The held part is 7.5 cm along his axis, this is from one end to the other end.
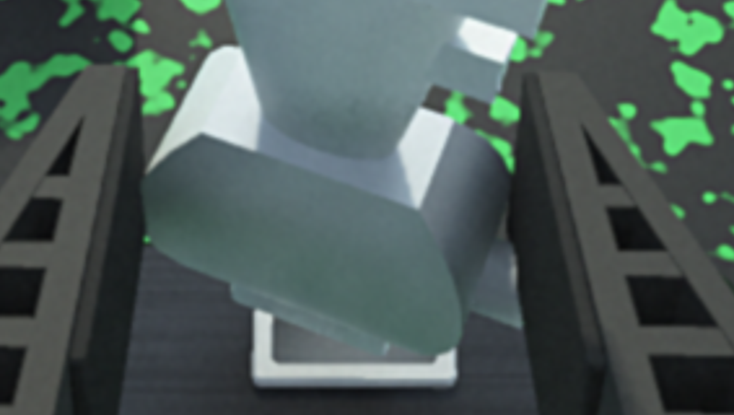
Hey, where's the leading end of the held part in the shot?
(318, 300)
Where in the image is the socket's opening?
(354, 328)
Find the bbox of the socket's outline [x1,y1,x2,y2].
[270, 293, 438, 364]
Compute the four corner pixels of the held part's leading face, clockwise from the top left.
(259, 247), (402, 300), (380, 357), (234, 301)
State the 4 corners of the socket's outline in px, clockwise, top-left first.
(272, 293), (435, 293), (438, 364), (270, 364)
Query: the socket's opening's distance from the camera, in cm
15.3 cm
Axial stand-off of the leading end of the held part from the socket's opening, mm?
8.9 mm
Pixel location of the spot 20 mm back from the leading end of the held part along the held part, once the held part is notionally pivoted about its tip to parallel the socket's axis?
(318, 212)
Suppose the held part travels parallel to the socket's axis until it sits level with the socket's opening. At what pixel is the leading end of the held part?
(319, 333)
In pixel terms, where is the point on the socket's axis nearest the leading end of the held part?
(355, 295)
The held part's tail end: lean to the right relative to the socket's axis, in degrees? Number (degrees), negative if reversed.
1
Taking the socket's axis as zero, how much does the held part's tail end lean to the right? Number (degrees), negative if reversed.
1
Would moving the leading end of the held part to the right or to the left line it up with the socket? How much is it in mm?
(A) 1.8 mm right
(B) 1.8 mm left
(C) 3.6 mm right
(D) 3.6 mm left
C
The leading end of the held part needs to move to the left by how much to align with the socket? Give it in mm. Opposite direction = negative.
-3.6
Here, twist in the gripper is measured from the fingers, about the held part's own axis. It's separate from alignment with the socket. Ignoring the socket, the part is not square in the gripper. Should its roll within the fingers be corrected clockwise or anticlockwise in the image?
Anticlockwise
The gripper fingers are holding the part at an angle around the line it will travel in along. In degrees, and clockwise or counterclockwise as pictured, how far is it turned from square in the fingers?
21 degrees, clockwise
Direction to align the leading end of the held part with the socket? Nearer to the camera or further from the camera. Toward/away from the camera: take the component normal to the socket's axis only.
further
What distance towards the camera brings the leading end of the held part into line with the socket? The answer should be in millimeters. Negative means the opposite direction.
-0.6
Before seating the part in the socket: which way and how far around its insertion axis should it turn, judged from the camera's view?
counterclockwise 21°
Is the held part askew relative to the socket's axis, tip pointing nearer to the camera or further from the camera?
nearer
